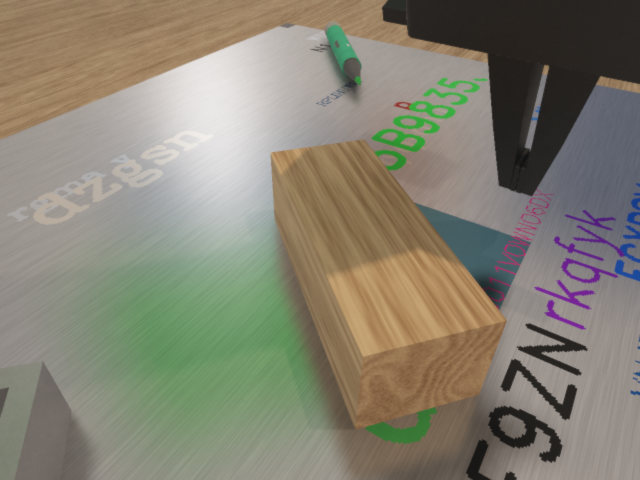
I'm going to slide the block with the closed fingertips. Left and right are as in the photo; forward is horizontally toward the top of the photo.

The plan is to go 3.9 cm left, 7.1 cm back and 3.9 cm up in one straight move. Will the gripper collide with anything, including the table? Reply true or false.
false
